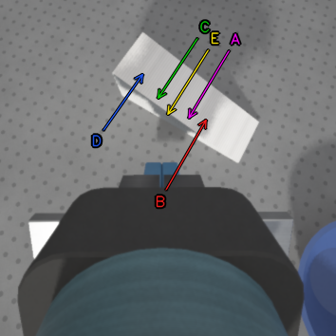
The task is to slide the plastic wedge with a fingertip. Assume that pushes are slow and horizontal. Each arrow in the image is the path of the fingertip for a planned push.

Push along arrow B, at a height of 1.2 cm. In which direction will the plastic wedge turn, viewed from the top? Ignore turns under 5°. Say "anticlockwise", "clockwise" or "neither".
anticlockwise

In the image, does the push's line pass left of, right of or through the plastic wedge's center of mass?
Right of it

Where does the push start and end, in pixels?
From (166, 189) to (205, 120)
